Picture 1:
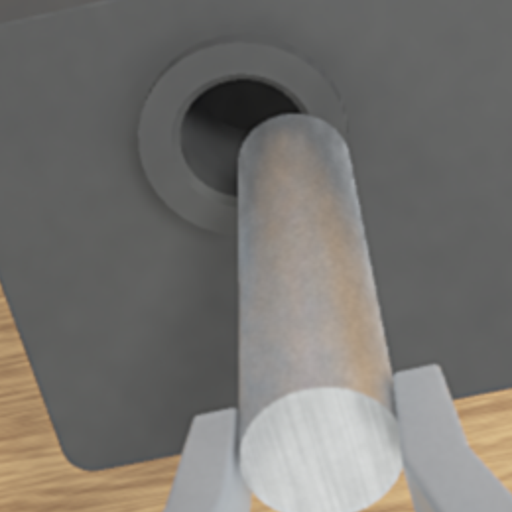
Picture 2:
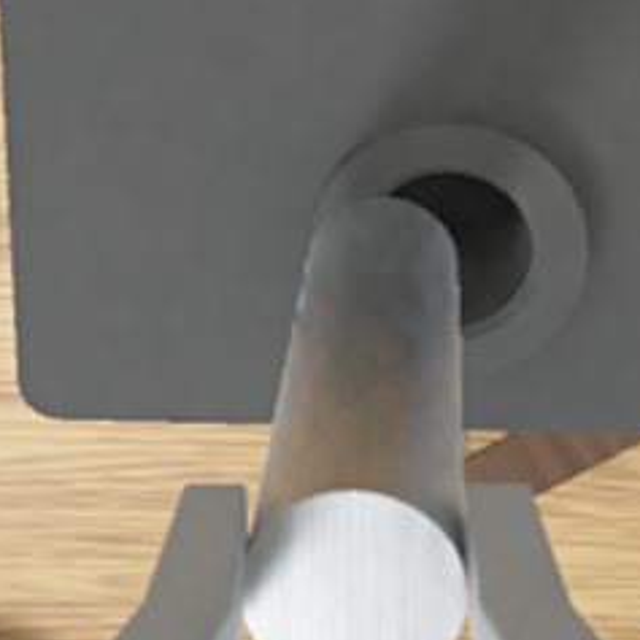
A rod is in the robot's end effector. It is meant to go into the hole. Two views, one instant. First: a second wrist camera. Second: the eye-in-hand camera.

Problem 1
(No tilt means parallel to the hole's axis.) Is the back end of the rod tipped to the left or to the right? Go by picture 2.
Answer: left
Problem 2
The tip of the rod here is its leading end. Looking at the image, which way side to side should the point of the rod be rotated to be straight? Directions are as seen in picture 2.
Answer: Left
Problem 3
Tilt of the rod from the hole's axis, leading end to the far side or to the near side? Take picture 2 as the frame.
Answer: far side
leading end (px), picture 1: (294, 164)
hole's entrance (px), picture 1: (243, 142)
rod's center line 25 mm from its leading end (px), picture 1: (300, 231)
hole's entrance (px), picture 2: (447, 255)
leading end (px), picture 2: (382, 268)
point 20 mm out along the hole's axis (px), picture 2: (454, 319)
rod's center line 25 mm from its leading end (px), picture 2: (375, 342)
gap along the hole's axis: 10.1 mm
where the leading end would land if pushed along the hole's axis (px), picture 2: (382, 238)
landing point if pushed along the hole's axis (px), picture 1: (294, 143)
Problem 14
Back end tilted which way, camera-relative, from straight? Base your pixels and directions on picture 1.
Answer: Away from the camera.
